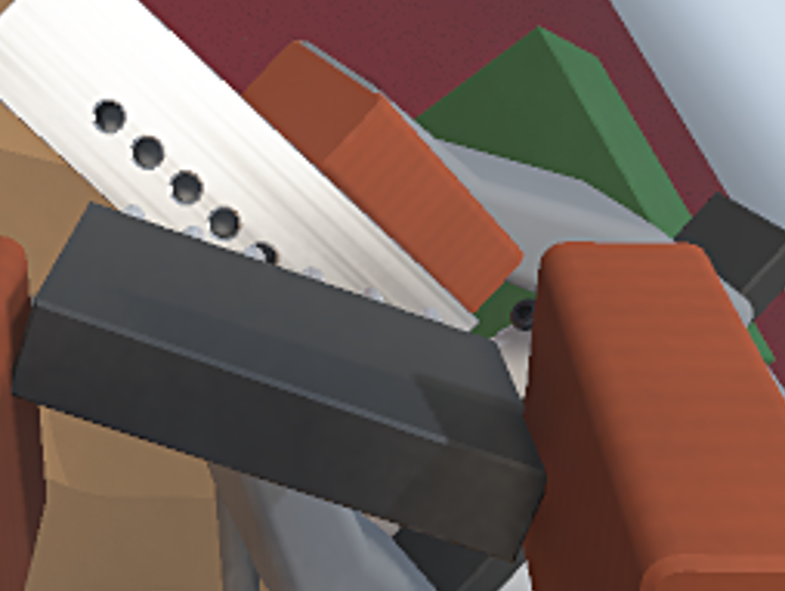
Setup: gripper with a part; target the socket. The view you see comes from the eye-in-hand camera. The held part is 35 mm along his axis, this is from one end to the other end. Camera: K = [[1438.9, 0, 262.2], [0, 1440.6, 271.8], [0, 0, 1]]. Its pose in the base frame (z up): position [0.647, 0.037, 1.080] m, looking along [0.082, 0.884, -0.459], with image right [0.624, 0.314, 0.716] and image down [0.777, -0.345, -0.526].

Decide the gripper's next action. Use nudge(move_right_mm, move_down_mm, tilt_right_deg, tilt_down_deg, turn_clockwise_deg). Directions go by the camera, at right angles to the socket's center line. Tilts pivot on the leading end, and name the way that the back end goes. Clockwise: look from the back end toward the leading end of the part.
nudge(-6.2, -4.4, 3, -12, 24)
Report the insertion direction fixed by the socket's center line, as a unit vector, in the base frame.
[0.00, 0.89, -0.45]
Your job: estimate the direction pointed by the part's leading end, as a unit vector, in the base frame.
[-0.13, 0.95, -0.29]
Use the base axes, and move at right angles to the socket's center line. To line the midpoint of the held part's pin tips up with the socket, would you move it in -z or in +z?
-z
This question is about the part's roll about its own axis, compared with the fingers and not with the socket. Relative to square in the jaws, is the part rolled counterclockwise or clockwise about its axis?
Clockwise
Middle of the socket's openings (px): (205, 205)
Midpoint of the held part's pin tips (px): (282, 268)
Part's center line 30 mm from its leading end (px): (280, 403)
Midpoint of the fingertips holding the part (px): (281, 381)
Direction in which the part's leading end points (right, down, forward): [0.02, -0.28, 0.96]
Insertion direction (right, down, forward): [-0.04, -0.07, 1.00]
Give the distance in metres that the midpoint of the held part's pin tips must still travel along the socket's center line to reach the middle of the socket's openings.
Can't tell exactly from nearly end-on: probably 0.0130 to 0.0290 m. A look from the side would settle it.
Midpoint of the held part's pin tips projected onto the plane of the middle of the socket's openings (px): (268, 250)
